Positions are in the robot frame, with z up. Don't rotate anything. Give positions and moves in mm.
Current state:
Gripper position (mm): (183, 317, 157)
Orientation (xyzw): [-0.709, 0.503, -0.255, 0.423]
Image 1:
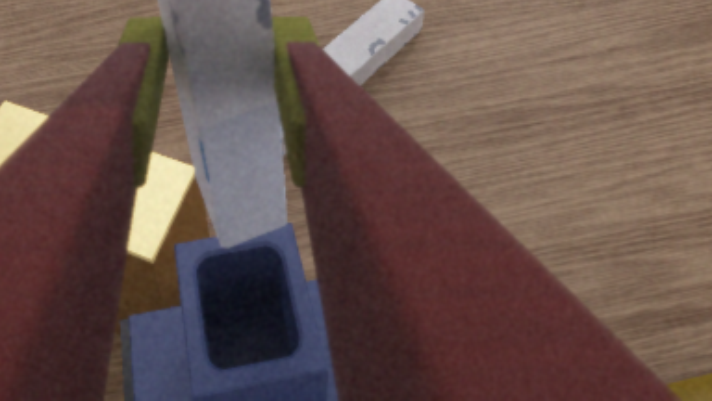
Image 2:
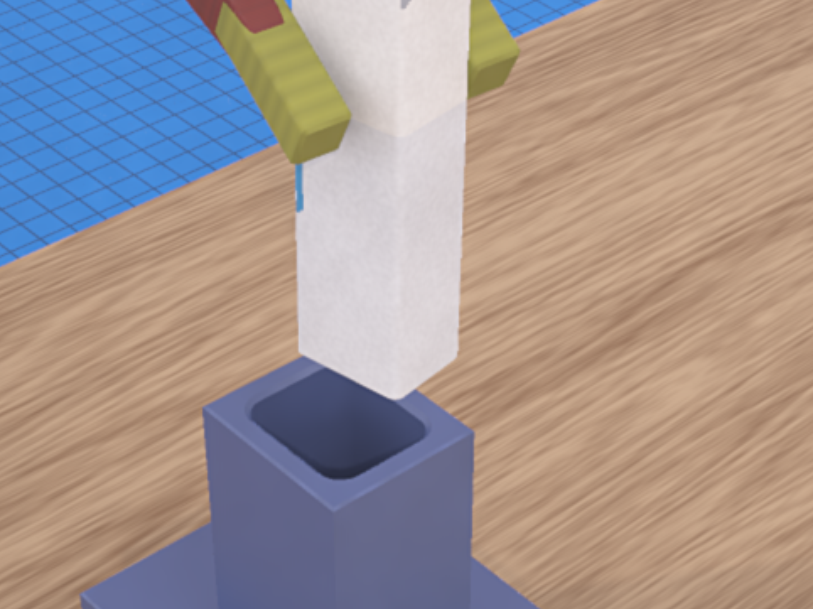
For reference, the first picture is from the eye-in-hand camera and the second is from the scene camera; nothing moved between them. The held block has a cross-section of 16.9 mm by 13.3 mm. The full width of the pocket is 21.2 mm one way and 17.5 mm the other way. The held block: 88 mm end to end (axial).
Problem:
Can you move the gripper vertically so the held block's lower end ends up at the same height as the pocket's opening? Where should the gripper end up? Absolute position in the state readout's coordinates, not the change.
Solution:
(183, 317, 138)
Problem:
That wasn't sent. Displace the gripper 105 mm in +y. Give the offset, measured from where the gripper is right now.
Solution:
(0, 105, 0)
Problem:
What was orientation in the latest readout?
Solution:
[-0.709, 0.503, -0.255, 0.423]
